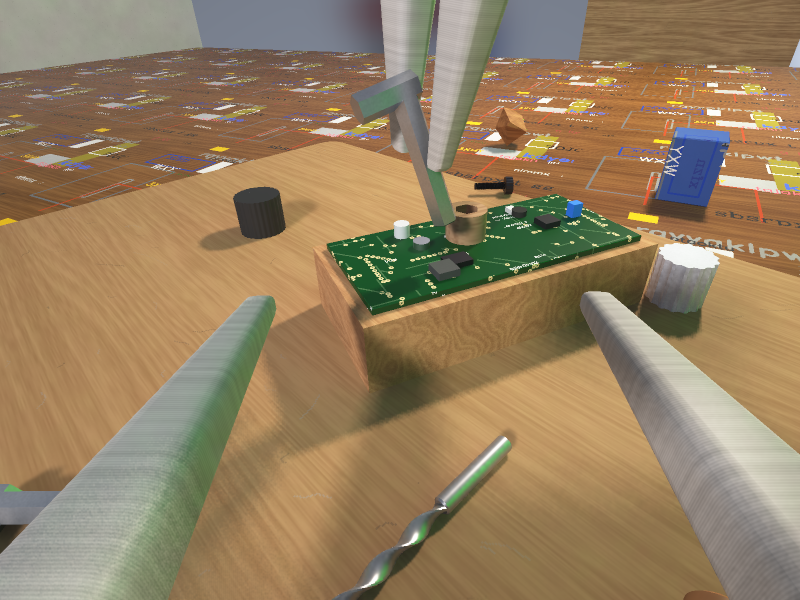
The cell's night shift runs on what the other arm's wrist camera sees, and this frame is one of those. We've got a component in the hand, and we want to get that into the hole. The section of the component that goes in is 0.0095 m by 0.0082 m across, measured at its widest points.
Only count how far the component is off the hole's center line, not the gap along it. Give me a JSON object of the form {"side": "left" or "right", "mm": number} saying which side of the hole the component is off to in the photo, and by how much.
{"side": "left", "mm": 8.2}
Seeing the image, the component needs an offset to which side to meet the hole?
The right
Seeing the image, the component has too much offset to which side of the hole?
The left
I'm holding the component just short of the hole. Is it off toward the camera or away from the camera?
It's off toward the camera.
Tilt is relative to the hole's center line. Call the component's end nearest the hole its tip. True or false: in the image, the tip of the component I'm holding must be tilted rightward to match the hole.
False
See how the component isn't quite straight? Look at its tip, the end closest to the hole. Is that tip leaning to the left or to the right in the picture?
Right
